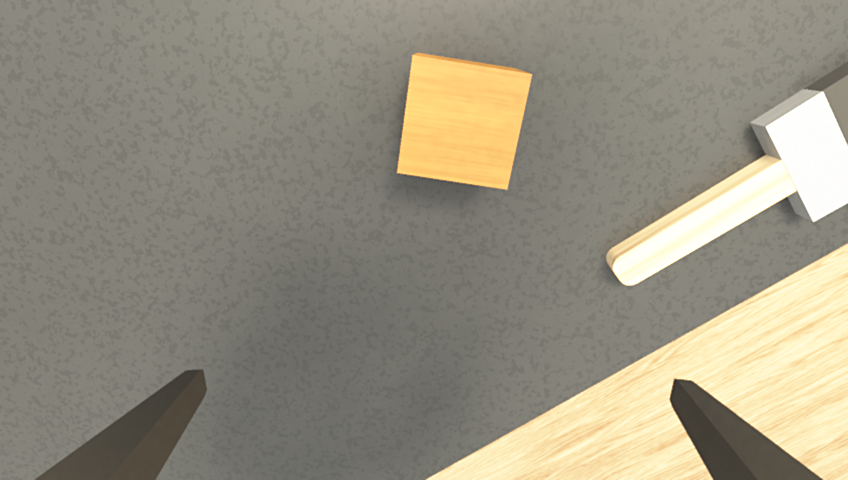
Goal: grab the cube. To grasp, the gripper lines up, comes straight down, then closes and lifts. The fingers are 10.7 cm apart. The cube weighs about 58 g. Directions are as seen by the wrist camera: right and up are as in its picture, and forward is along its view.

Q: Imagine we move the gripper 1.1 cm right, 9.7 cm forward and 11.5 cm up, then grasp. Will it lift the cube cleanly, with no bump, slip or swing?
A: No.

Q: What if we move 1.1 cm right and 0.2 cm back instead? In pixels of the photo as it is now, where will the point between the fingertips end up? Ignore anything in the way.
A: (484, 386)

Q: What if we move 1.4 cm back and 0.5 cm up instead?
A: (437, 380)

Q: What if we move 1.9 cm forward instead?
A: (433, 364)

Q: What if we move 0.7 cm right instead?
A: (465, 384)

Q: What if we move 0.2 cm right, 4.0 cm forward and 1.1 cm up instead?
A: (439, 311)

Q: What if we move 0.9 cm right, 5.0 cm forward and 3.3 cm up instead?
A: (458, 240)

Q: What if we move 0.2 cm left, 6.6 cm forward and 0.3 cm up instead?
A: (425, 323)

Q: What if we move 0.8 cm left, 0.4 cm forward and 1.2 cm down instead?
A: (403, 429)
